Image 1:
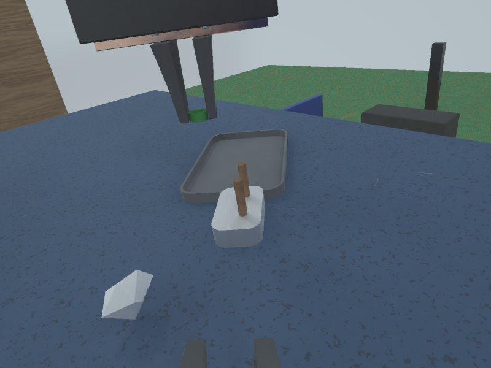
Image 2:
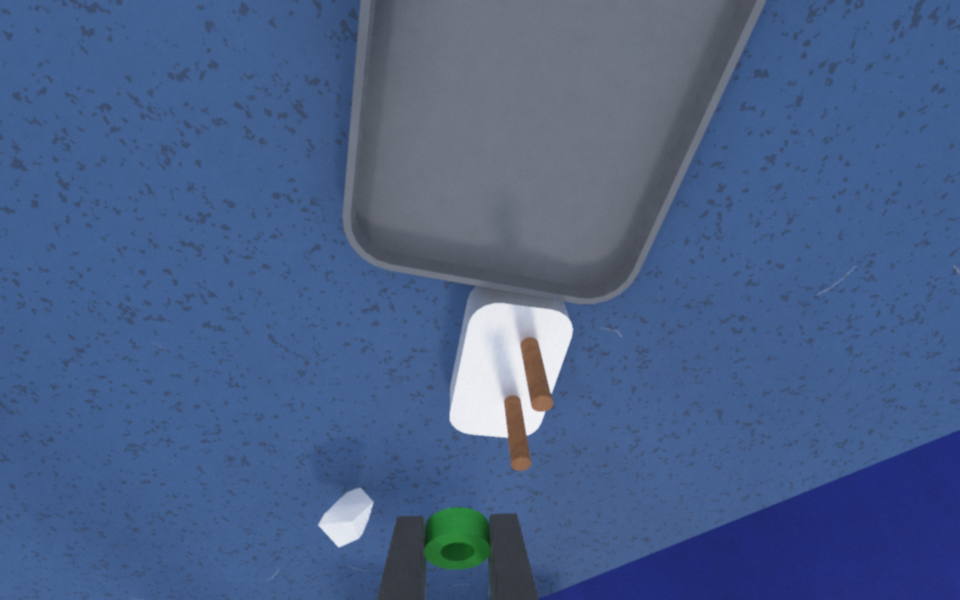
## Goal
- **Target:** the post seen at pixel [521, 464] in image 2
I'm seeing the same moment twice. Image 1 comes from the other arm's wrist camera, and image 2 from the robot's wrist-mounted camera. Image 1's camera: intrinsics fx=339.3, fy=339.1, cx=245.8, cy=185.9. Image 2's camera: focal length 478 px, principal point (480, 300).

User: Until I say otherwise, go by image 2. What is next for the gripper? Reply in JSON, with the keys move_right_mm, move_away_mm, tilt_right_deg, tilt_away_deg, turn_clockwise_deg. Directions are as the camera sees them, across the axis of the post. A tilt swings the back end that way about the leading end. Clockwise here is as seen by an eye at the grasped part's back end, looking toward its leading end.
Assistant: {"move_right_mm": 19.8, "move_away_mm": 33.1, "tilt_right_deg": 0, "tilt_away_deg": 0, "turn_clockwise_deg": 0}
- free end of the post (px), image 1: (237, 180)
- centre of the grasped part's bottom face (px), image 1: (199, 119)
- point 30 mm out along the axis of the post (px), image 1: (232, 143)
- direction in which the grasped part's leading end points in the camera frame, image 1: [0.12, 0.87, 0.47]
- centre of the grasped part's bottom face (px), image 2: (457, 525)
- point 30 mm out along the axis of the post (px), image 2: (532, 546)
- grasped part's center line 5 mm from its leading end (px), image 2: (457, 545)
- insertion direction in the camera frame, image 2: [-0.04, -0.54, 0.84]
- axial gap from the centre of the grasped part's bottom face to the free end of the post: 42 mm
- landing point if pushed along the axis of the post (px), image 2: (456, 401)
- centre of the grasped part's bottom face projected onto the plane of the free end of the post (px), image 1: (209, 167)
